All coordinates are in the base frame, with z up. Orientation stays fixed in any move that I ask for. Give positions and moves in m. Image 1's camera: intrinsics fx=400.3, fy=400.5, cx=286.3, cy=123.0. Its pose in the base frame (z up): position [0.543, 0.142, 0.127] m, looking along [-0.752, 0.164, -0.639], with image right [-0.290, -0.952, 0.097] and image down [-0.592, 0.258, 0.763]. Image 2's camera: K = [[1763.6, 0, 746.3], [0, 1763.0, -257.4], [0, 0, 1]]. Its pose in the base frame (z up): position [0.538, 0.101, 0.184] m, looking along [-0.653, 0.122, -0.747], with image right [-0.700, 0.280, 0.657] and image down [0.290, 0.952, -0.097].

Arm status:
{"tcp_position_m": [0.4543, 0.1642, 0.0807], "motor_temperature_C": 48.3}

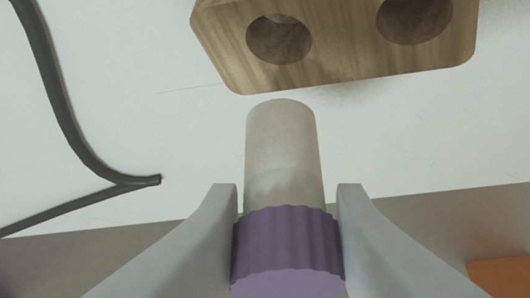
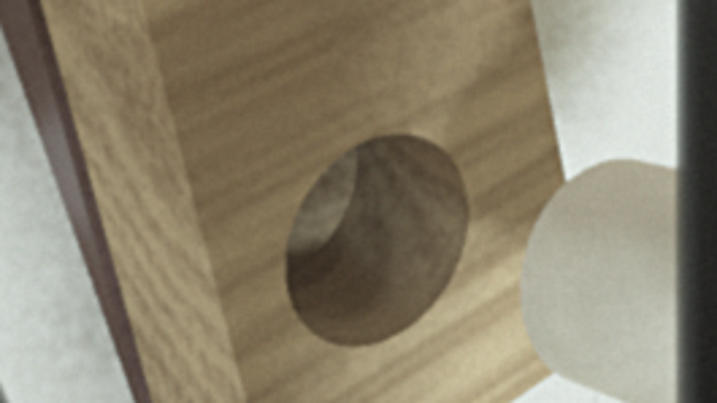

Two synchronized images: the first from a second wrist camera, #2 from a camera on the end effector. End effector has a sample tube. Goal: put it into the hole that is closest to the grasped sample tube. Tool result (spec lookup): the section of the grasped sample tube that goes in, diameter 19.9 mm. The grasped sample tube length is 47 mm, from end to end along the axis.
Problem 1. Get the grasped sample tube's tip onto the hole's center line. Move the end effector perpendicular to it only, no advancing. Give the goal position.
[0.4626, 0.1647, 0.0806]

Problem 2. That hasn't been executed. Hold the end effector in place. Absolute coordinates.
[0.4543, 0.1642, 0.0807]
